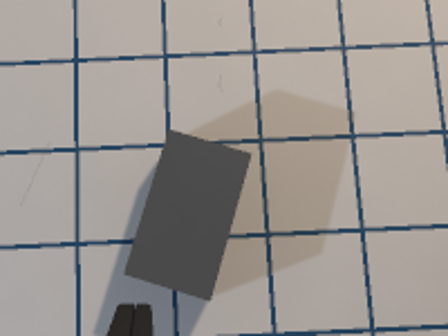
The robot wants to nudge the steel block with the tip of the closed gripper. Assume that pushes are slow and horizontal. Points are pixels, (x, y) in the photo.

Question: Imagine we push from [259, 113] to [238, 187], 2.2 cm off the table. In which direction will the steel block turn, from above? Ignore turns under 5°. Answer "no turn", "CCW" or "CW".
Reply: CW

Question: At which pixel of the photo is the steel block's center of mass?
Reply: [189, 215]
